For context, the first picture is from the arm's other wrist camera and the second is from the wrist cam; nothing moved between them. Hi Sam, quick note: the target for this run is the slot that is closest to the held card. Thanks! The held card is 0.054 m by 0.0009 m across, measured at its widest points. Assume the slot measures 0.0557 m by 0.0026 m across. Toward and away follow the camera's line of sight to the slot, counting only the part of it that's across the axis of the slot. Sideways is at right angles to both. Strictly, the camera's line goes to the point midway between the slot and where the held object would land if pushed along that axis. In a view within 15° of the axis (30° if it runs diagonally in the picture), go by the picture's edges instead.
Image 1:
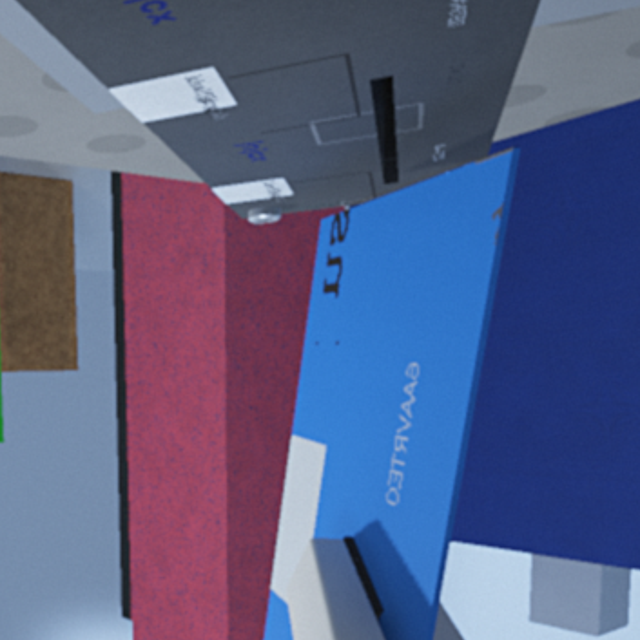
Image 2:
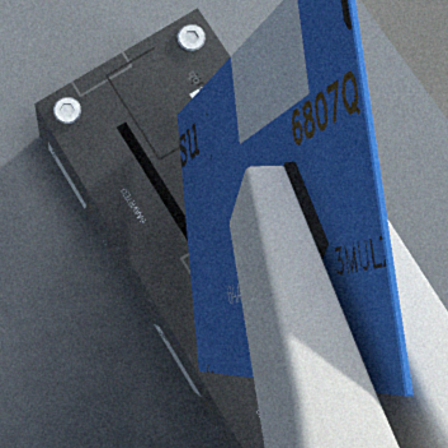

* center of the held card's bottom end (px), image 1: [398, 190]
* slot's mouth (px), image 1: [387, 141]
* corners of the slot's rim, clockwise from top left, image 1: [369, 79], [393, 75], [399, 182], [383, 184]
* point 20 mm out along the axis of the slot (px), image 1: [385, 277]
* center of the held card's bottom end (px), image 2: [189, 238]
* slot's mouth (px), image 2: [187, 231]
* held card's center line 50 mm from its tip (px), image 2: [269, 200]
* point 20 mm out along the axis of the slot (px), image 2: [202, 225]
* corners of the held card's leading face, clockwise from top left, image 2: [177, 121], [181, 120], [202, 364], [197, 364]
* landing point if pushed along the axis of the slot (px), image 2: [184, 239]
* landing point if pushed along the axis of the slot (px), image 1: [399, 137]
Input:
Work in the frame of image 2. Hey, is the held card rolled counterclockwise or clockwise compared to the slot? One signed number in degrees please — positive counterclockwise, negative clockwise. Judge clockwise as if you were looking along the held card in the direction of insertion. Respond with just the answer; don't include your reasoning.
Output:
-29
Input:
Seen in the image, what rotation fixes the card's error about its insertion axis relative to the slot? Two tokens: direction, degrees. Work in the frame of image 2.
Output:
anticlockwise 29
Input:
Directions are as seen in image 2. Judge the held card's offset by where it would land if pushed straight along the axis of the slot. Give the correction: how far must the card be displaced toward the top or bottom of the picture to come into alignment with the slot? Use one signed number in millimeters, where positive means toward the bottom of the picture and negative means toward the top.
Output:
-1.9 mm
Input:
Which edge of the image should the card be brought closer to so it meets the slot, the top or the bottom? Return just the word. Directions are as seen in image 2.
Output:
top
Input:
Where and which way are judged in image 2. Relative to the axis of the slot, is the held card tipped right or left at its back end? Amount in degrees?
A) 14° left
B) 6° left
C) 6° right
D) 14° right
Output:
C
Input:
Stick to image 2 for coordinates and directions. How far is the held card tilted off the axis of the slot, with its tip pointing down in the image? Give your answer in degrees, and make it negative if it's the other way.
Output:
4
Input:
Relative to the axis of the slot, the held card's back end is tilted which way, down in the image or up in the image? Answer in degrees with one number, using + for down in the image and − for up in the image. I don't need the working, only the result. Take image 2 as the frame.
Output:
-4
